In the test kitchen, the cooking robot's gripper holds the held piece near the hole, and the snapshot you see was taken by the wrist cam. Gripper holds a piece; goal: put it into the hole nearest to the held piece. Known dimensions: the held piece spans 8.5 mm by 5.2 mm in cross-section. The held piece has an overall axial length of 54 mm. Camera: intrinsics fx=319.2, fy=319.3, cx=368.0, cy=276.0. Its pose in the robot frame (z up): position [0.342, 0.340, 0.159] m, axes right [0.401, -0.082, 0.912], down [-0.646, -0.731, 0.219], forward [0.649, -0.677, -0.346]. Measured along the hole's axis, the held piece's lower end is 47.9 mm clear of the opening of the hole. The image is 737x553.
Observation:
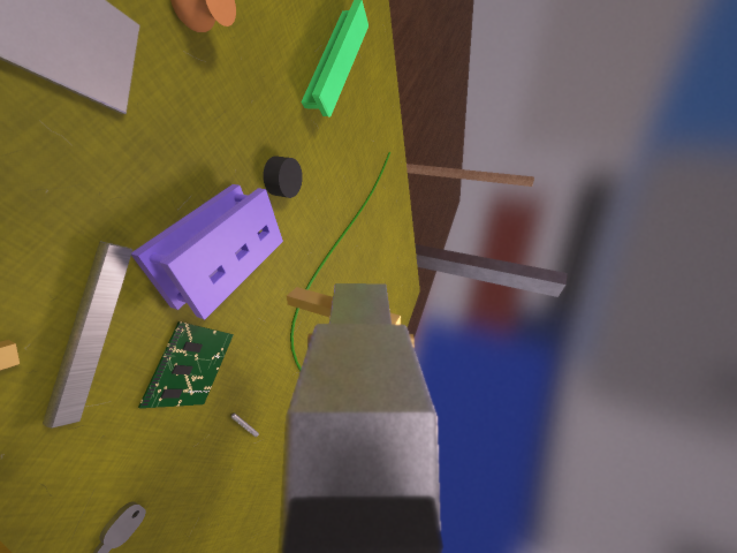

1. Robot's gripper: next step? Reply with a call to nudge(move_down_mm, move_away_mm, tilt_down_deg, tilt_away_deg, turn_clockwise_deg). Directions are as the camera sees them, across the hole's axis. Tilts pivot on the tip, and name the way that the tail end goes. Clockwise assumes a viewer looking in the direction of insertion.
nudge(0.2, -0.1, 0, 0, -14)
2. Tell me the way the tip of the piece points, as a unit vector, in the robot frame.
[0.00, 0.00, -1.00]
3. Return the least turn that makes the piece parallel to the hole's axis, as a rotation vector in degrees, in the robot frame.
[0, 0, 0]
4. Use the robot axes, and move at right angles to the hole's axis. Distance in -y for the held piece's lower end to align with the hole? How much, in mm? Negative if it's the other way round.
0.0
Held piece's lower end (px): (292, 295)
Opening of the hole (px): (217, 274)
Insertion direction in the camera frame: [-0.91, -0.22, 0.35]
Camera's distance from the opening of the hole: 18.9 cm
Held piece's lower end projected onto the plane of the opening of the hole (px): (218, 274)
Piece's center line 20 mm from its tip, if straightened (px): (328, 306)
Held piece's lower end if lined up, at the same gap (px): (292, 296)
